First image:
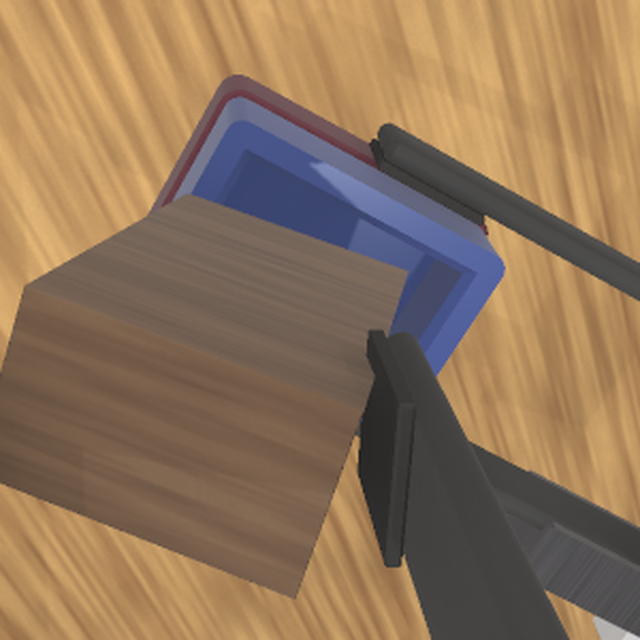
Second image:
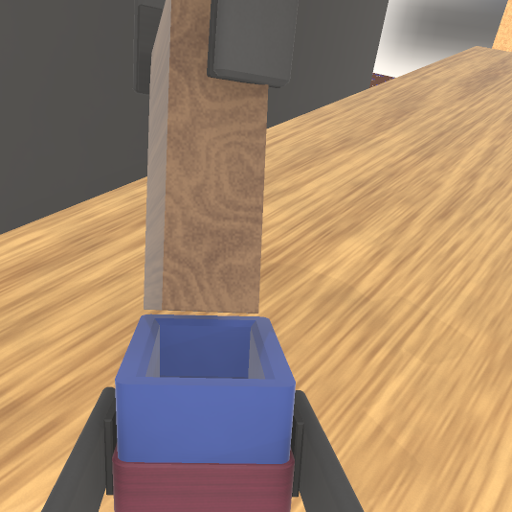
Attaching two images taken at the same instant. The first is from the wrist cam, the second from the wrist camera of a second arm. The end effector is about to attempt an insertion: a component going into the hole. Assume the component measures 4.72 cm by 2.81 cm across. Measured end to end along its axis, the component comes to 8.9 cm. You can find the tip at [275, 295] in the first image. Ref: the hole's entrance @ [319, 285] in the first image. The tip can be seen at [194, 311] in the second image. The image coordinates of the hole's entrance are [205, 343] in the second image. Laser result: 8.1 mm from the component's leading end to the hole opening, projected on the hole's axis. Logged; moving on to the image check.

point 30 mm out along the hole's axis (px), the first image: [332, 342]
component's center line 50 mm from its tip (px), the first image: [222, 363]
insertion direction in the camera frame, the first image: [-0.03, -0.34, 0.94]
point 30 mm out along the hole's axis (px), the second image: [207, 247]
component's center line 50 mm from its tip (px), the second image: [200, 153]
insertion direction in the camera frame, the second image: [-0.03, 0.95, 0.32]
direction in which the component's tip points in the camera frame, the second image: [-0.04, 1.00, 0.06]
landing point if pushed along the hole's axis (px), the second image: [194, 335]
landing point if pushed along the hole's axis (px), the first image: [273, 281]
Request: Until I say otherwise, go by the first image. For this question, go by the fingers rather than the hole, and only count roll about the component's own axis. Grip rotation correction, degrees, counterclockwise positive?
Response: +16°
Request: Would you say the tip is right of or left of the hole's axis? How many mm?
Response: left, 9 mm
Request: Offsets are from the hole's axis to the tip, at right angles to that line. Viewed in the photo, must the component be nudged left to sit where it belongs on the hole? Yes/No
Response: No
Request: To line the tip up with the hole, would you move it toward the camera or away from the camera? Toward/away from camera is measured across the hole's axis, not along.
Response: away
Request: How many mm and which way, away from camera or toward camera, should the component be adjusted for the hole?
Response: 3 mm away from the camera.
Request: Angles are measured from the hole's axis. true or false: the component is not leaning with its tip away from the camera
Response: false
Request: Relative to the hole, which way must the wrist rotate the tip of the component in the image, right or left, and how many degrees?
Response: Left, 11 degrees
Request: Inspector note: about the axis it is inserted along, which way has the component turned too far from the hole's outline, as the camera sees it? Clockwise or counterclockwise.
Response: counterclockwise
